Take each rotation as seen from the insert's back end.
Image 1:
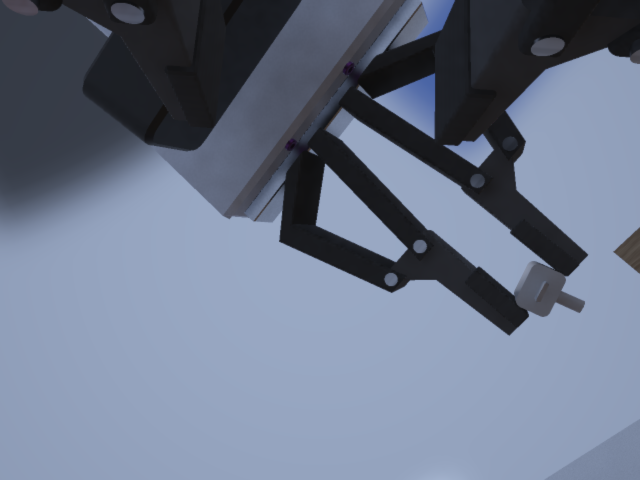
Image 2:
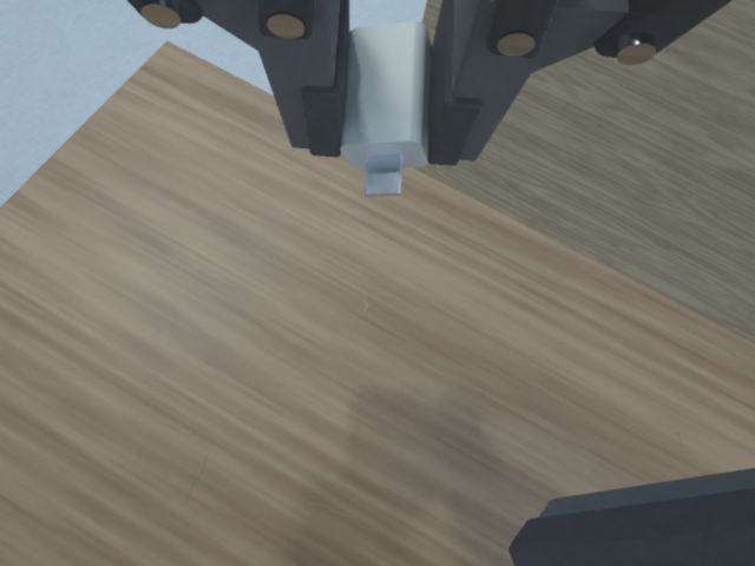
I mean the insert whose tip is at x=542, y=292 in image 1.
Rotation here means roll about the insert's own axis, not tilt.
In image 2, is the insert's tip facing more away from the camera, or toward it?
toward
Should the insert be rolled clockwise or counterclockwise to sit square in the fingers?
counterclockwise
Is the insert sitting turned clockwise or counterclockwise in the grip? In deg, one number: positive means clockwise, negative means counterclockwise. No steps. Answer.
+16
